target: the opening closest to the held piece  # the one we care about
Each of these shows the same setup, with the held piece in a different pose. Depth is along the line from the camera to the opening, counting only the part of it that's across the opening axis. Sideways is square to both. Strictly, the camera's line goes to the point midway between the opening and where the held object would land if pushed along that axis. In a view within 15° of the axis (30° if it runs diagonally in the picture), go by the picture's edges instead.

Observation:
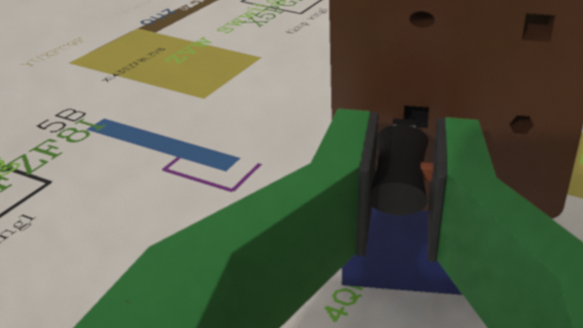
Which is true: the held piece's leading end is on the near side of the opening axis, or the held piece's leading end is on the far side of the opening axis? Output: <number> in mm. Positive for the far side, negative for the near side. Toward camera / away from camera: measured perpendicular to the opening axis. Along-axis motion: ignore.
2

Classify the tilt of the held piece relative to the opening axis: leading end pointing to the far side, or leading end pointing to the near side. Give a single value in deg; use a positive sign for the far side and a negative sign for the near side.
2

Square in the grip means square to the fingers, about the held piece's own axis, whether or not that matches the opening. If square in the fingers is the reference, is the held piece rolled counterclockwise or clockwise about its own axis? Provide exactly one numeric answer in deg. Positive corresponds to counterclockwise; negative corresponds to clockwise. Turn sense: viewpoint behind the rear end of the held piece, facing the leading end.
0

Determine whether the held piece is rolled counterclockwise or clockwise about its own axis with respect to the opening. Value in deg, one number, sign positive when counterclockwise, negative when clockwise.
-1
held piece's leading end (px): (403, 126)
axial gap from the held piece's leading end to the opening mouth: 2 mm

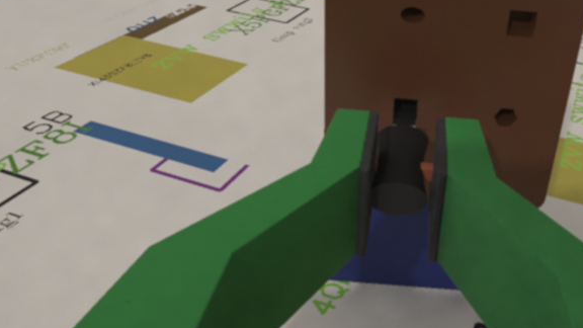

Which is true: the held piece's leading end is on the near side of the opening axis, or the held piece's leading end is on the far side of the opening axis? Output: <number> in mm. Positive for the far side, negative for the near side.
0

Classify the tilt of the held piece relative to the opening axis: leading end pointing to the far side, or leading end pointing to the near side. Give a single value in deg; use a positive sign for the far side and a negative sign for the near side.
0

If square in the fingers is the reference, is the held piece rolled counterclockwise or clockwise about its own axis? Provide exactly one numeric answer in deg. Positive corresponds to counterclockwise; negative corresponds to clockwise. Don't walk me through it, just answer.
0

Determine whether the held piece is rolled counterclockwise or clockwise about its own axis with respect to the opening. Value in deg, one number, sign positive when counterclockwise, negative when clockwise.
0
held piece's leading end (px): (403, 126)
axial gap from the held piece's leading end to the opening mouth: 8 mm

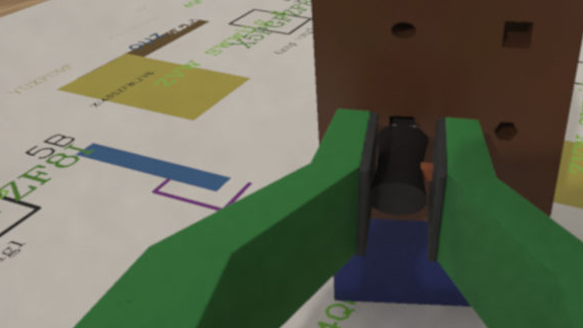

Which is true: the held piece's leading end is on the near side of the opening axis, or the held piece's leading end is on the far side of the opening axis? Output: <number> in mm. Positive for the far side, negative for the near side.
-1

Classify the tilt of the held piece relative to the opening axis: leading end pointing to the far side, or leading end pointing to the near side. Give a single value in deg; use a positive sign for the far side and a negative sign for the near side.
0

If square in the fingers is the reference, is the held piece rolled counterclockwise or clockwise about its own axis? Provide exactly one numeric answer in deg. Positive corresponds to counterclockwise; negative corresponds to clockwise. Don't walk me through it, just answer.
0

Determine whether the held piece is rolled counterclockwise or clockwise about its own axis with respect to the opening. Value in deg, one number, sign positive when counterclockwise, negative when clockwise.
-3
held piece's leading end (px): (403, 126)
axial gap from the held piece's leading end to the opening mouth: 2 mm

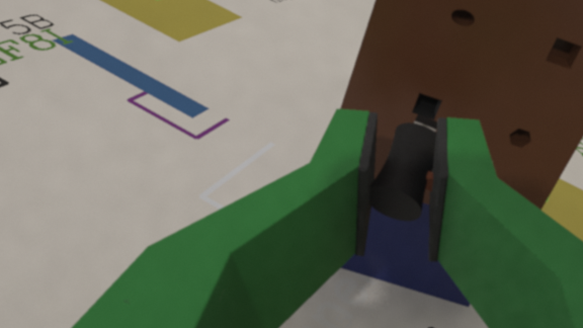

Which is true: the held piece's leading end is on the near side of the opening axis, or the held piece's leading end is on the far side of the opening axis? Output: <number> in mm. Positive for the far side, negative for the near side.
0

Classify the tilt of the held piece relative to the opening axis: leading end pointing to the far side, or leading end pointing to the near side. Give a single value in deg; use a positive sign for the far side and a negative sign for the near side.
-6

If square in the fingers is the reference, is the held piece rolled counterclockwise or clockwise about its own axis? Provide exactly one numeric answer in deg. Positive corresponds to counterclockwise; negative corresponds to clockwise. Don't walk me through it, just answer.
-13

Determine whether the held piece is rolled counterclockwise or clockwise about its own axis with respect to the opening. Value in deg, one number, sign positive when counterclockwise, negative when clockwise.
1
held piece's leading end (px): (425, 124)
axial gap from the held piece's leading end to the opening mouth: 9 mm

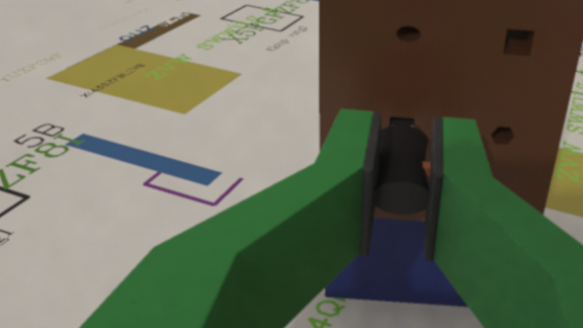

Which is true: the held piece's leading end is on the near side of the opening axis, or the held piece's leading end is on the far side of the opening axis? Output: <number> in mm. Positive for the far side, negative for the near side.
-3

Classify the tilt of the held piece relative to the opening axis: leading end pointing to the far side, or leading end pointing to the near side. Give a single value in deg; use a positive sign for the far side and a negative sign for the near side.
1

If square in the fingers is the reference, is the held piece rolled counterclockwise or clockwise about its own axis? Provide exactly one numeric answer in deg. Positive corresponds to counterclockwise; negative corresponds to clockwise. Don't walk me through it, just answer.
0

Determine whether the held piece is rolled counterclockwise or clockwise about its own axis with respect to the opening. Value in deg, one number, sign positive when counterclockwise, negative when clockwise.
0
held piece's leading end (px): (402, 127)
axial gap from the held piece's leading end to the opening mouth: 5 mm

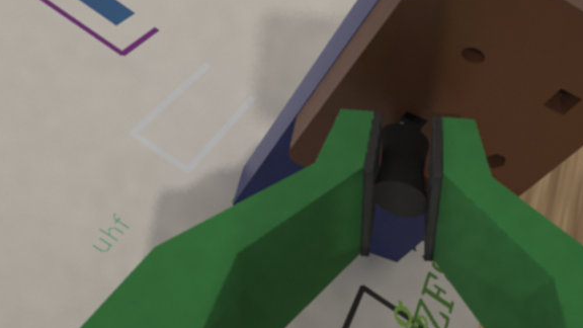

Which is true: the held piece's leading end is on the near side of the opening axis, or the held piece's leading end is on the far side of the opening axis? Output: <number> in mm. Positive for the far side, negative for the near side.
0

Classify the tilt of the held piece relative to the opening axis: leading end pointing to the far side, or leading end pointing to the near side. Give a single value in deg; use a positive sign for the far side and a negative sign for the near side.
15

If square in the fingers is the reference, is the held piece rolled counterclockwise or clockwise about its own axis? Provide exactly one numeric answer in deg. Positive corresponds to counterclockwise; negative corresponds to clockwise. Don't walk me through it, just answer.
-23

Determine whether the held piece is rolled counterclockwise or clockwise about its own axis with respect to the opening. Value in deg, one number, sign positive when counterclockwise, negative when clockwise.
5
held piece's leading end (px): (406, 126)
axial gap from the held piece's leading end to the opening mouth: 1 mm

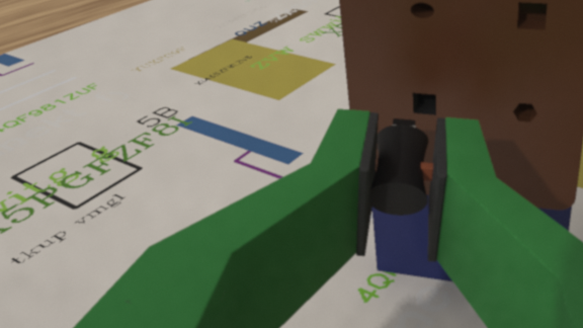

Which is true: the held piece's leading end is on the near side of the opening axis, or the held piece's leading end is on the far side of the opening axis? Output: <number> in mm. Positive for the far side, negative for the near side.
1

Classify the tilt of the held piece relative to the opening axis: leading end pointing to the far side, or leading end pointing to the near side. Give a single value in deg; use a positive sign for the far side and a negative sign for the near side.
5

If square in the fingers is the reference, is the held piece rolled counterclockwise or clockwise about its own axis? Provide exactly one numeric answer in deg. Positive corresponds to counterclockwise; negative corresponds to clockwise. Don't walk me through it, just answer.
0

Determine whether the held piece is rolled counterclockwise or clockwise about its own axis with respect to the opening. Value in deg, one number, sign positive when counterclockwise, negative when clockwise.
-6
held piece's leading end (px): (403, 126)
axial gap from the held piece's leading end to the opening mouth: 12 mm

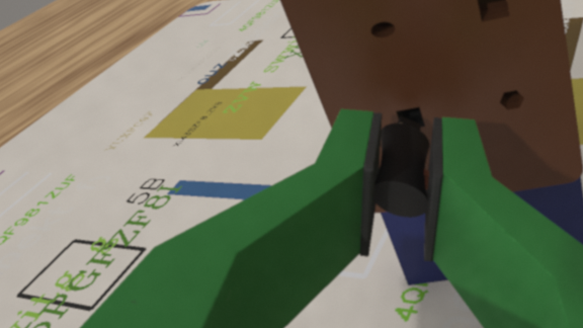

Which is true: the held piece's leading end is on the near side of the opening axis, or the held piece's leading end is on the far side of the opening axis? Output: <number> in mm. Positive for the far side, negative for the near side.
-2

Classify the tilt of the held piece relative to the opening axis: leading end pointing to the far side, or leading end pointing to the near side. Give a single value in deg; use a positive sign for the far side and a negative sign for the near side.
4

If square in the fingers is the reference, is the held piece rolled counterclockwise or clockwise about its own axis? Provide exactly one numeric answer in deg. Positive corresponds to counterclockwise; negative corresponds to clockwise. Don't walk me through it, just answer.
-21
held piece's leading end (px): (406, 126)
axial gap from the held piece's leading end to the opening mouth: 6 mm
